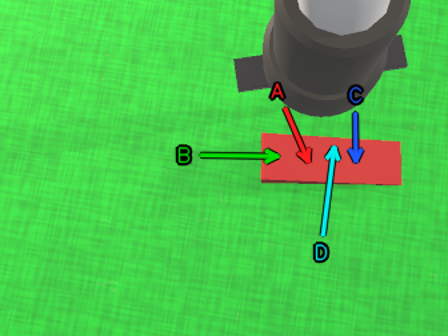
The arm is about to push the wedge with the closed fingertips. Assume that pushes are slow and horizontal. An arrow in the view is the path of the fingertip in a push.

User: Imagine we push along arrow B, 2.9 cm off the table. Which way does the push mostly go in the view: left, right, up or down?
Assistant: right

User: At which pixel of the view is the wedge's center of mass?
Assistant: [312, 160]

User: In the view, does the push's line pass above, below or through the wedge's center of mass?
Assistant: Through it

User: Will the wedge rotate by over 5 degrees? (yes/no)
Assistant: no
